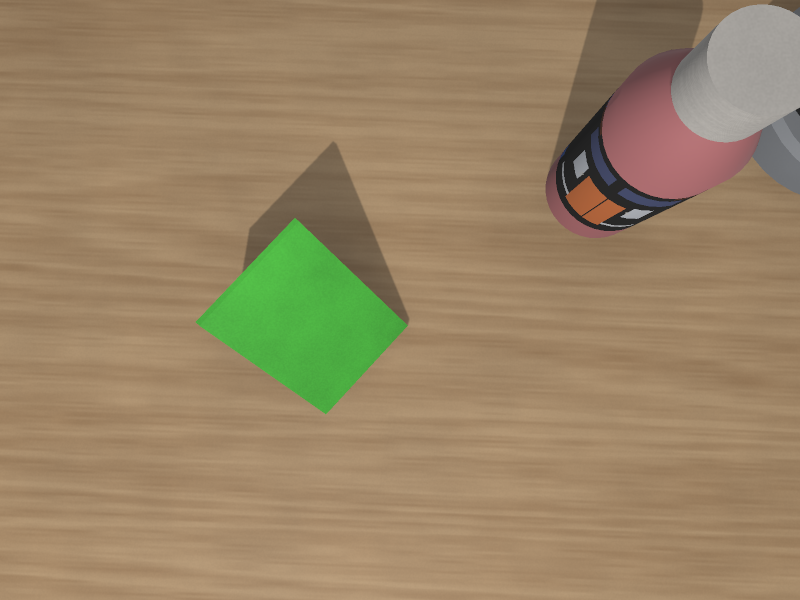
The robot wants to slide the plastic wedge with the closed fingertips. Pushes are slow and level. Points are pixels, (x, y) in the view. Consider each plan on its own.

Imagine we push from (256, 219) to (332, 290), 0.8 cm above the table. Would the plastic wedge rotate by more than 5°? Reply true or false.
true

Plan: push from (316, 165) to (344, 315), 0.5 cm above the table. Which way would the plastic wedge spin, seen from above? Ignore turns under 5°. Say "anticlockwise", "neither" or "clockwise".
clockwise

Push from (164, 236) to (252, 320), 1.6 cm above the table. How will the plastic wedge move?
It slides, and turns counterclockwise by about 25° (seen from above).

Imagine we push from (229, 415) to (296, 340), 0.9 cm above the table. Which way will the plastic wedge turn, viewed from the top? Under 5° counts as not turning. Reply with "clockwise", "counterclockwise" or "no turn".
counterclockwise

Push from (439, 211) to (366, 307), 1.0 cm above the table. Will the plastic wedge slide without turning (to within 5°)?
No.

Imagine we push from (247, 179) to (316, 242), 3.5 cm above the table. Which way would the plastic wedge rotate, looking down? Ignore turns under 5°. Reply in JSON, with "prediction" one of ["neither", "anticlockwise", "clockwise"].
{"prediction": "clockwise"}

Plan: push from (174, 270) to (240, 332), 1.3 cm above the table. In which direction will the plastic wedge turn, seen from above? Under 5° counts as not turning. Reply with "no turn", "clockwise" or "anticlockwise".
anticlockwise

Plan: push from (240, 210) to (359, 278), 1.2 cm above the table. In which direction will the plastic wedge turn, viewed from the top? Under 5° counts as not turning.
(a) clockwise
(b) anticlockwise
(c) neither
a
